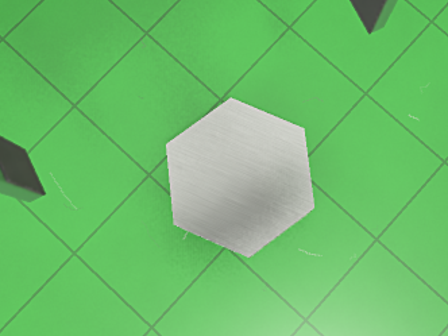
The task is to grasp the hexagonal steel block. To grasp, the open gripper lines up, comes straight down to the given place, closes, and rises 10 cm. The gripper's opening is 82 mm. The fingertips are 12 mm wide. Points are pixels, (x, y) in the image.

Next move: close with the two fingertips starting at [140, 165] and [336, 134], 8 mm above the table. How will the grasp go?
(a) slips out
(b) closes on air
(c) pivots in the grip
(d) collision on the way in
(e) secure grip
e
